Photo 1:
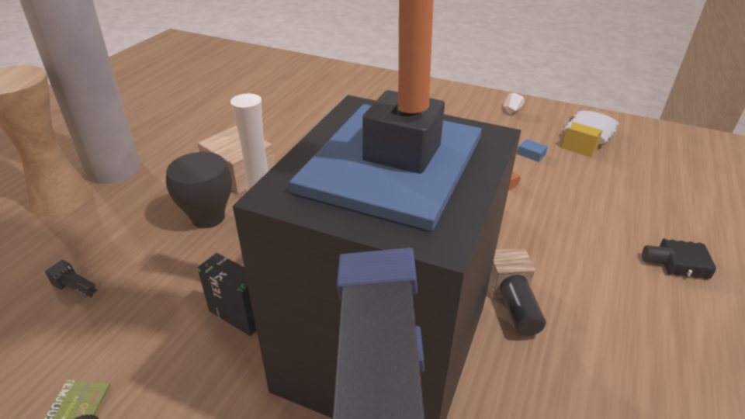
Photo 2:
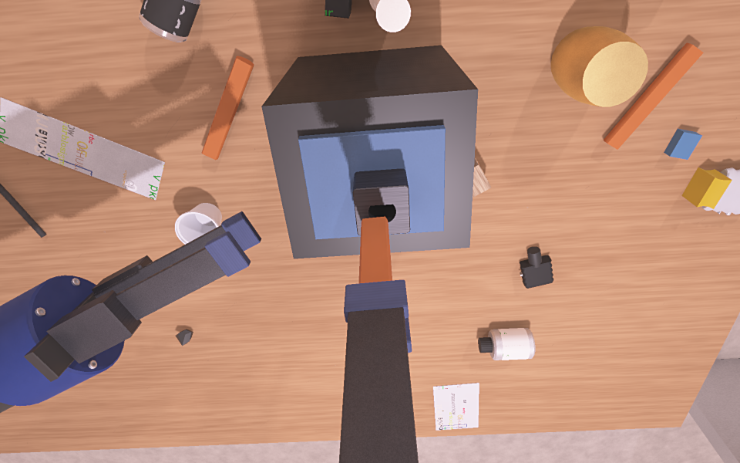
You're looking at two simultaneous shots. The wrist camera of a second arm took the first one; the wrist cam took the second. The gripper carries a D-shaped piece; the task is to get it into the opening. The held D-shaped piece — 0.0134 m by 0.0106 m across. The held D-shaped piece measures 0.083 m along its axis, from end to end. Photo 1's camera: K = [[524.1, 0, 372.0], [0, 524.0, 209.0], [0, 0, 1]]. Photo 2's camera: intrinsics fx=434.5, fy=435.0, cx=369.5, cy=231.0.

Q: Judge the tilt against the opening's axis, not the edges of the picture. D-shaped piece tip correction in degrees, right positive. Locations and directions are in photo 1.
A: -2
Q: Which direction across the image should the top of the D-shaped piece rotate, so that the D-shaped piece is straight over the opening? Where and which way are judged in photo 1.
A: Right
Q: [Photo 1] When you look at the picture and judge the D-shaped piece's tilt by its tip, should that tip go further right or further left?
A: The tip should go further left.
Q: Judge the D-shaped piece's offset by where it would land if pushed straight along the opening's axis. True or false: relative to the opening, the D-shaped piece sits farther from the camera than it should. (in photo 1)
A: False
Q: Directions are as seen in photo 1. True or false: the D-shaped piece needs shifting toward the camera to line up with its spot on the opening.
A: False
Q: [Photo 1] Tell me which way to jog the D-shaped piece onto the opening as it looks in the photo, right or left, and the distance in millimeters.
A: Left, 2.8 millimeters
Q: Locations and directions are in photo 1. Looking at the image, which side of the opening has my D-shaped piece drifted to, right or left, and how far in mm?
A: Right, 2.8 mm
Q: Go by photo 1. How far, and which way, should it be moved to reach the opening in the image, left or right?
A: 2.8 mm left
